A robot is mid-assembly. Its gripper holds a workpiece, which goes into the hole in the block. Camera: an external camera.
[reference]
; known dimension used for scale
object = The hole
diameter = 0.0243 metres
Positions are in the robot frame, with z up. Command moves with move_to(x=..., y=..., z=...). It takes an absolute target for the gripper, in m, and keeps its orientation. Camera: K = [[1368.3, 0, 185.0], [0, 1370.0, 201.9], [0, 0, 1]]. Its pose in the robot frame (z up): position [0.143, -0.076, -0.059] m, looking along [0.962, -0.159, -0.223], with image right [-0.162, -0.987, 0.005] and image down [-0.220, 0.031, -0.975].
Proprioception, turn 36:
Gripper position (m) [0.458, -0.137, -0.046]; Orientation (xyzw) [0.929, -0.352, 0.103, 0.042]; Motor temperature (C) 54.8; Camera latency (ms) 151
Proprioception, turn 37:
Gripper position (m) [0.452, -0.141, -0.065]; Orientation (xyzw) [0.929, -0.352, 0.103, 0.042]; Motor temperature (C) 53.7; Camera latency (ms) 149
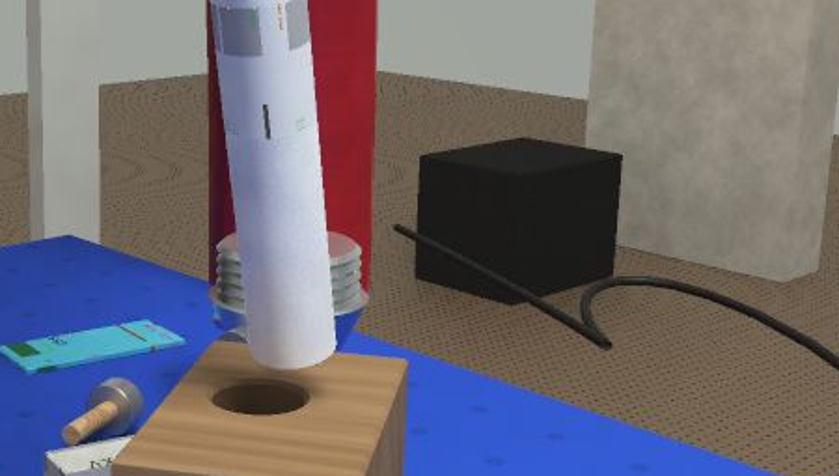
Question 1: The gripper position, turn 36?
[0.458, -0.137, -0.046]

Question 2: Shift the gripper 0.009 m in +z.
move_to(x=0.452, y=-0.141, z=-0.056)
